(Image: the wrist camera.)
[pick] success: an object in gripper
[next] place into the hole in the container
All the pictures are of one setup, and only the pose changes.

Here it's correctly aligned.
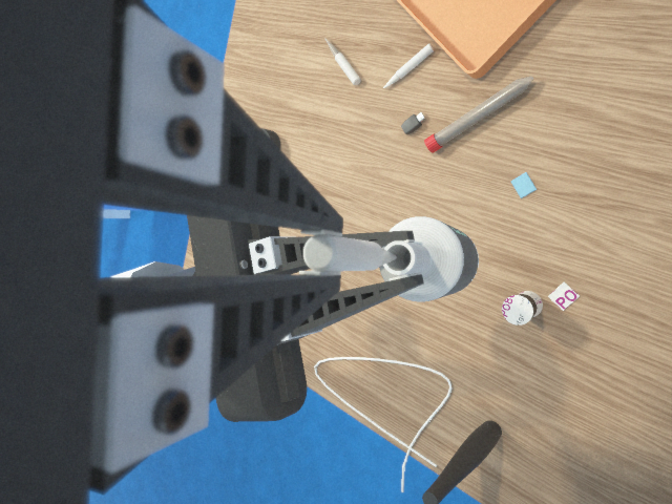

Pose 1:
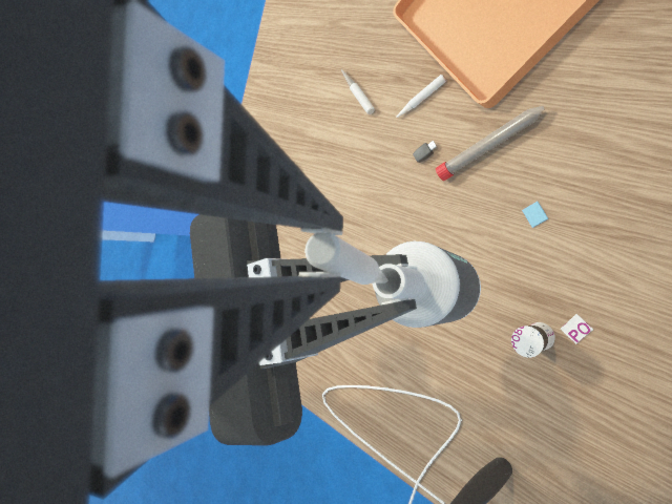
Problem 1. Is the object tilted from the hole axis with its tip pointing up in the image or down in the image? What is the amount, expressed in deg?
Down, 5.1°

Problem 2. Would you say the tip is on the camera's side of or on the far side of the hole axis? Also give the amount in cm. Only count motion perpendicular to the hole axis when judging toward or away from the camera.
0.00 cm

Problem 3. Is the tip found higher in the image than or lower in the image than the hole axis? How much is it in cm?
Higher, 0.01 cm

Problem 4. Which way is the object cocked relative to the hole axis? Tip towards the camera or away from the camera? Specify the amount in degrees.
Away, 5.7°

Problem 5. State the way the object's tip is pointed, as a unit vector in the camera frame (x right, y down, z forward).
[0.34, 0.17, 0.93]

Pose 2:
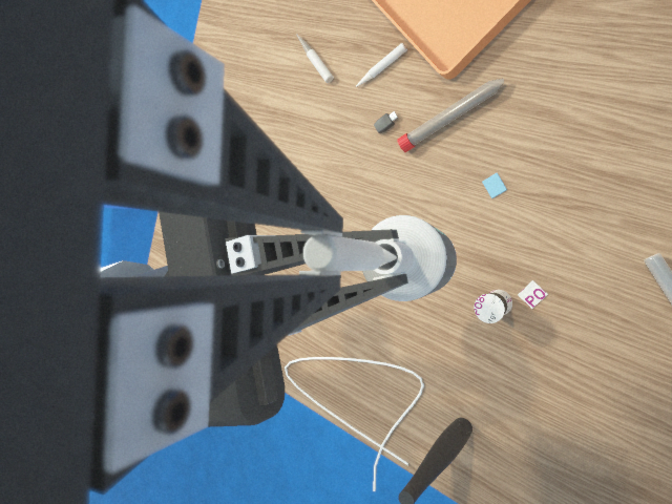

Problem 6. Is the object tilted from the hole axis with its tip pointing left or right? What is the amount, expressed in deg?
Right, 4.4°

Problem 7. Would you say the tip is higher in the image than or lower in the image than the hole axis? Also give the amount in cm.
Lower, 0.03 cm

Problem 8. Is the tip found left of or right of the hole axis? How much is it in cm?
Right, 0.43 cm

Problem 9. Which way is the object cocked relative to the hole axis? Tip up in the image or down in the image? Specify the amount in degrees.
Down, 0.1°

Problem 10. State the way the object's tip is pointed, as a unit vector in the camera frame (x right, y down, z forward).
[0.40, 0.03, 0.92]

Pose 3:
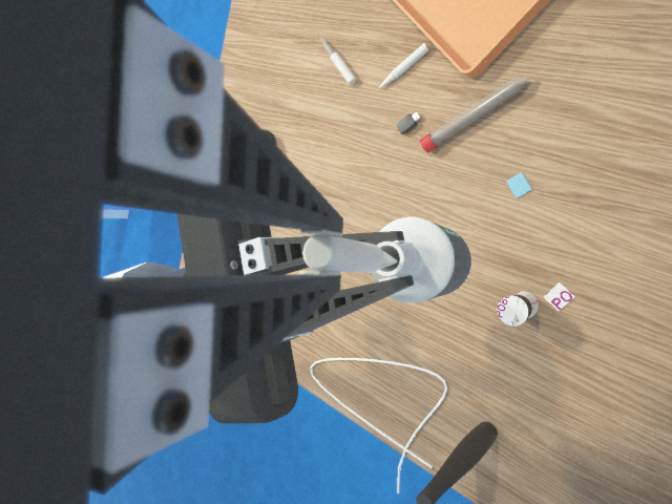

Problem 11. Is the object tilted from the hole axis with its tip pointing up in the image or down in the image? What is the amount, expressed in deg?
Down, 1.3°

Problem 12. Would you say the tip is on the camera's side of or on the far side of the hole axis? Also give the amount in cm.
Camera's side, 0.40 cm

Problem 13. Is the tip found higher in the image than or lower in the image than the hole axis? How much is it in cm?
Lower, 0.09 cm

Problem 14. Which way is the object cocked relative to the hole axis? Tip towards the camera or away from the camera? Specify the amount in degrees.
Towards, 0.3°

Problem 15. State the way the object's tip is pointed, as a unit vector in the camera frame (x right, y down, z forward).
[0.40, 0.05, 0.92]

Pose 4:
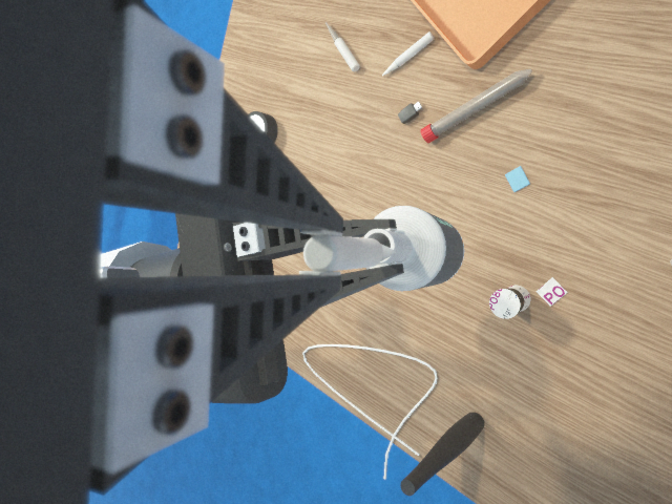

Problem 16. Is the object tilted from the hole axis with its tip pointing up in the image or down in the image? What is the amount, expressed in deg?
Up, 1.4°

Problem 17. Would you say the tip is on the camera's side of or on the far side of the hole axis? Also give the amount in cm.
Camera's side, 0.76 cm

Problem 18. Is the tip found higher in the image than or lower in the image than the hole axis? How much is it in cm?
Lower, 0.21 cm

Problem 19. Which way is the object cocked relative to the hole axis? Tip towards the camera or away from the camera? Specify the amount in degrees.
Away, 0.4°

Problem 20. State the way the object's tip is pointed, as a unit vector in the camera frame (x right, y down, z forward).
[0.39, 0.00, 0.92]

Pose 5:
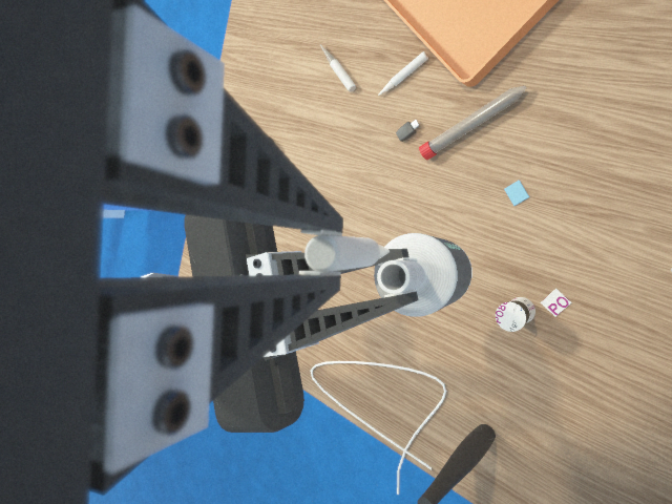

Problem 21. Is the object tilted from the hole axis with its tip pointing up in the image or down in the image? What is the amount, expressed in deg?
Up, 1.9°

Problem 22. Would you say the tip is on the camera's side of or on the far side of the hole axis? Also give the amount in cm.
Camera's side, 0.04 cm

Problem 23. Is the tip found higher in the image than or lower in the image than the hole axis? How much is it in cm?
Higher, 1.10 cm

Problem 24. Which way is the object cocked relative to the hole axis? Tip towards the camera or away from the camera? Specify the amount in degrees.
Away, 2.3°

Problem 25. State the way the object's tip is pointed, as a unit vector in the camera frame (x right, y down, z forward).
[0.35, -0.01, 0.94]

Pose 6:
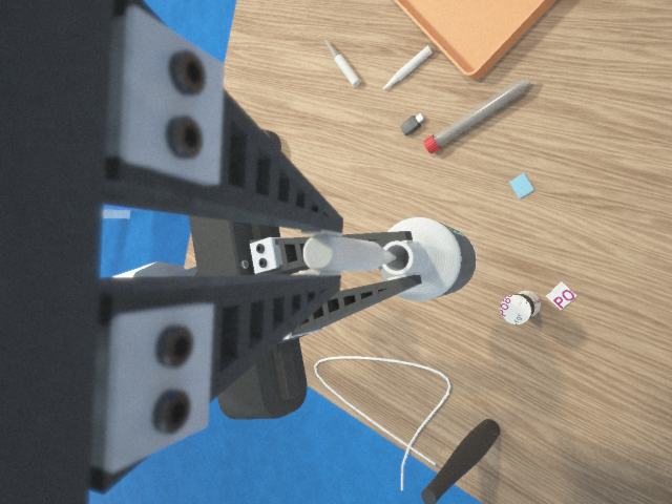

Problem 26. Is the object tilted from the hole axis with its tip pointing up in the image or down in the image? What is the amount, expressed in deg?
0.0°

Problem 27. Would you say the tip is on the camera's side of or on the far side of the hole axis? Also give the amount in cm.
Camera's side, 0.17 cm

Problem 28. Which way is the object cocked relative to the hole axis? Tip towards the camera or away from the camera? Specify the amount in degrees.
0.0°

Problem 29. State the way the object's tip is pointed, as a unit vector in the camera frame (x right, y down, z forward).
[0.40, 0.03, 0.92]

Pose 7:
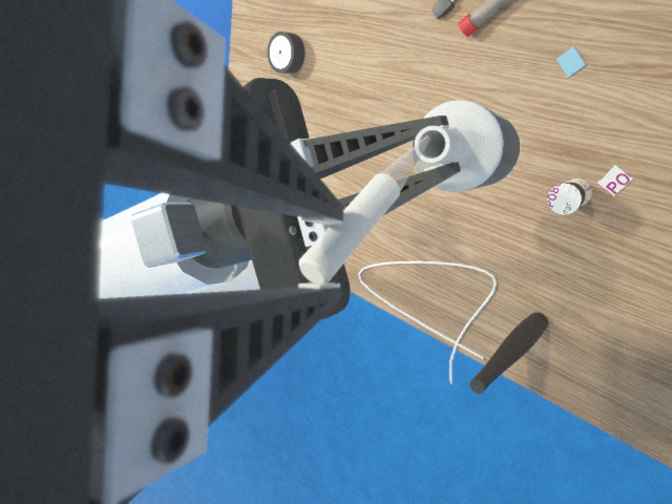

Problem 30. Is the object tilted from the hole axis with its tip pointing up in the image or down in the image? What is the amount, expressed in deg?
Up, 33.6°

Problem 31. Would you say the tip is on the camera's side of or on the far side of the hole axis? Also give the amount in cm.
Camera's side, 0.42 cm

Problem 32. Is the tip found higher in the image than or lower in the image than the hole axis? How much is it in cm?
Higher, 0.21 cm

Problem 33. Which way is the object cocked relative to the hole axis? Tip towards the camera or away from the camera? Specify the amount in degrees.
Towards, 7.5°

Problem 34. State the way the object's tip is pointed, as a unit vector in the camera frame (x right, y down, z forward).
[0.55, -0.65, 0.53]
